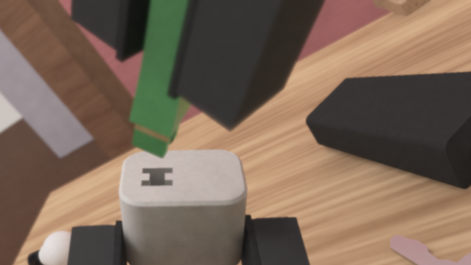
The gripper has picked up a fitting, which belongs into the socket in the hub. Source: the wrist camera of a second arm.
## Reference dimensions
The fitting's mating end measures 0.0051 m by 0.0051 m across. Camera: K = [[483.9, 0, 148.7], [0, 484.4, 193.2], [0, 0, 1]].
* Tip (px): x=153, y=143
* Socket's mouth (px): x=157, y=176
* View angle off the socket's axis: 55 deg
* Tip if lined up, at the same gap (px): x=154, y=116
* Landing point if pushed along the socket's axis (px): x=157, y=206
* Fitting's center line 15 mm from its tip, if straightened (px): x=148, y=44

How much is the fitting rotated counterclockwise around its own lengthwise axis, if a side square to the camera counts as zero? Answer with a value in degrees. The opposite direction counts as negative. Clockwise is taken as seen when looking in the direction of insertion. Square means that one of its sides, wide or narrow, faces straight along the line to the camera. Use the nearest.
-15

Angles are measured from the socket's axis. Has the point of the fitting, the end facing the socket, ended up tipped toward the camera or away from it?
Away from it

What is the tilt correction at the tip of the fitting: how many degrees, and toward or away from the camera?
15° toward the camera

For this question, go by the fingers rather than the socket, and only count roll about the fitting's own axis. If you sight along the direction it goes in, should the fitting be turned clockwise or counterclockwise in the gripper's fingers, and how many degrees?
Clockwise, 18 degrees

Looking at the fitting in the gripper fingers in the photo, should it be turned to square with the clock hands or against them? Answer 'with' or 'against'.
with

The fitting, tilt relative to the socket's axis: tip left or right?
Left

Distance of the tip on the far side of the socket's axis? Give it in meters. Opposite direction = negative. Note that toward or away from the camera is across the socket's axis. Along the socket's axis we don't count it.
-0.0083

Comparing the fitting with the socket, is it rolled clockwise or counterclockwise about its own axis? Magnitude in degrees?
Clockwise, 21 deg

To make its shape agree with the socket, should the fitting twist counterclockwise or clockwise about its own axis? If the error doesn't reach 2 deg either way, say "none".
Counterclockwise
